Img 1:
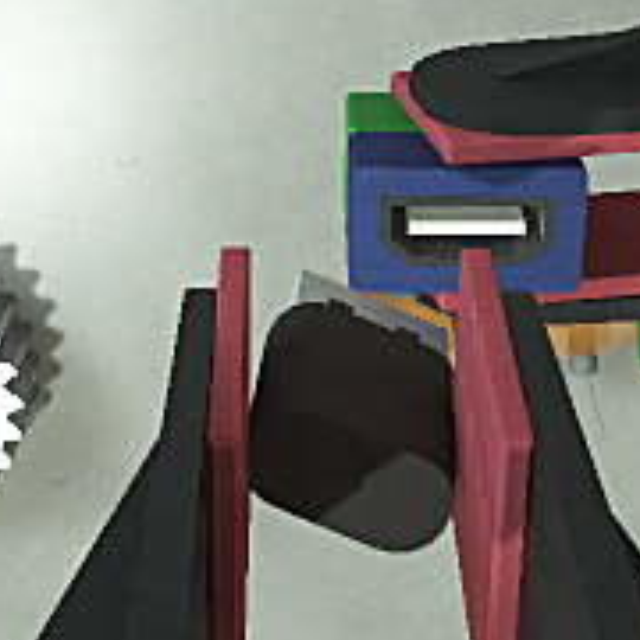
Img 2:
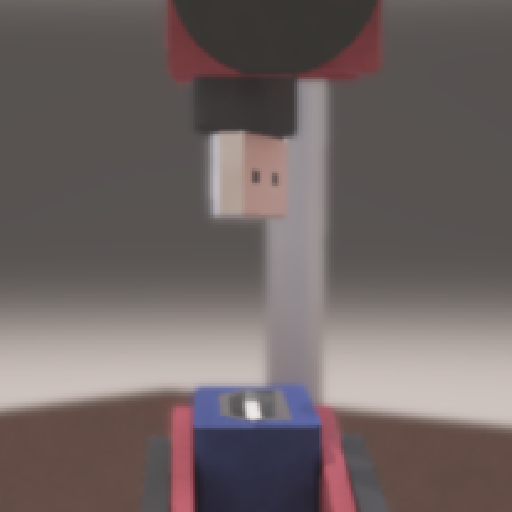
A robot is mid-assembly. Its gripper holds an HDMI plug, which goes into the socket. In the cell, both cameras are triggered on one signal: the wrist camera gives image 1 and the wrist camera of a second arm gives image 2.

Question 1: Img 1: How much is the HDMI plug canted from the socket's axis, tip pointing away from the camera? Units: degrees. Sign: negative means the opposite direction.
+1

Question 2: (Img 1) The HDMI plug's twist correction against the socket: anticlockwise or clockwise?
The twist correction is anticlockwise.
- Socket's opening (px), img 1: (467, 231)
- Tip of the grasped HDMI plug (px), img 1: (366, 319)
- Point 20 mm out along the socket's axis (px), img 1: (486, 322)
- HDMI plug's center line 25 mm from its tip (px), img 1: (350, 461)
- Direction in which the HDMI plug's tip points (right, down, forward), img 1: [0.10, -0.45, 0.89]
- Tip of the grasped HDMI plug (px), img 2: (247, 217)
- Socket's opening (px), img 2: (253, 404)
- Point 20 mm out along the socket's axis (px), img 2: (252, 217)
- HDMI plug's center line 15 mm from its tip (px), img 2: (246, 78)
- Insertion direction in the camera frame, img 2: [0.01, 0.96, 0.27]
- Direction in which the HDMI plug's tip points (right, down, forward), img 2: [0.01, 0.98, 0.19]
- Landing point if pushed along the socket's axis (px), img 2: (248, 386)
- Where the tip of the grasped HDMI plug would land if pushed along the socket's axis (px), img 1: (358, 232)
